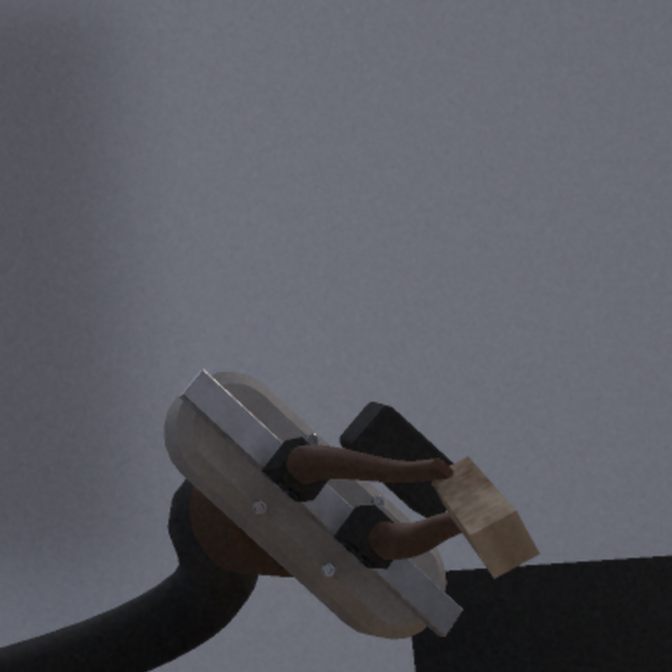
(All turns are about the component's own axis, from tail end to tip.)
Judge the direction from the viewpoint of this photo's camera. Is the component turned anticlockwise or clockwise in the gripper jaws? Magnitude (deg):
clockwise, 17°

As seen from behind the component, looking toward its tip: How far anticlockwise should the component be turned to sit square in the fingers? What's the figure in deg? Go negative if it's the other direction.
-17

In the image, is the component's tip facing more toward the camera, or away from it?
toward

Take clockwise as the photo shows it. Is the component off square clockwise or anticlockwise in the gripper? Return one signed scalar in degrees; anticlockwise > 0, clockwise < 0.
-17
